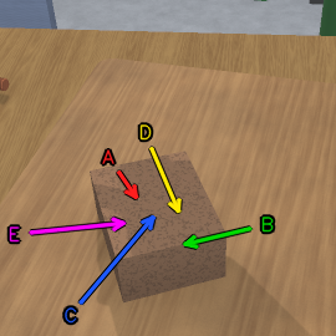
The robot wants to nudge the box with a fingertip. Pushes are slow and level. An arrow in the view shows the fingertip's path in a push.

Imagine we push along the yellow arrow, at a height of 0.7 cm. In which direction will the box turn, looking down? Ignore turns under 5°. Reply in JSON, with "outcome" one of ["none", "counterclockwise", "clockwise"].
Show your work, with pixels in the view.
The push goes from [151, 148] to [178, 211].
In the view, it goes mostly down.
The center of mass is at [156, 222]. Projected to the push's height, it's at [157, 235].
The push's line passes right of the center of mass.
Pushing down, right of the center of mass, turns it clockwise.
Answer: {"outcome": "clockwise"}
